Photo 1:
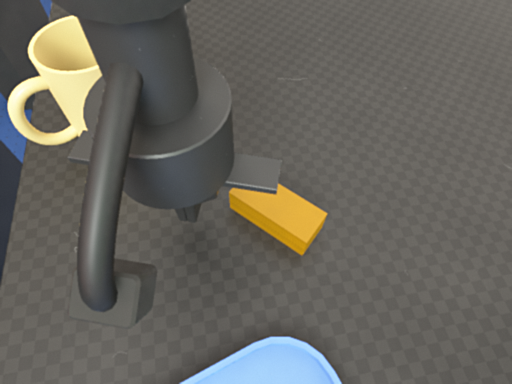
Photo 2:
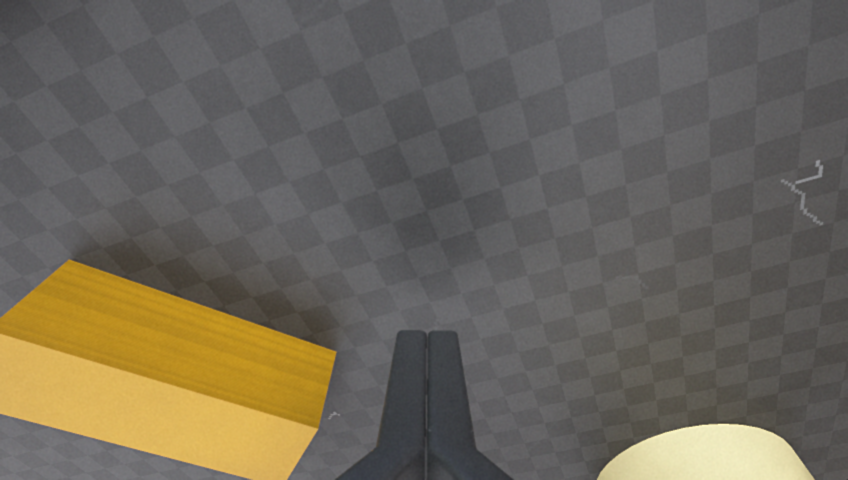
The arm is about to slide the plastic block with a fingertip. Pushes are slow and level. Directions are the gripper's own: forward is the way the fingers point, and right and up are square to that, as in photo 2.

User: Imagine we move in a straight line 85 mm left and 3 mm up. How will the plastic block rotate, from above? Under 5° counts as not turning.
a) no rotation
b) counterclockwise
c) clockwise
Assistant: b
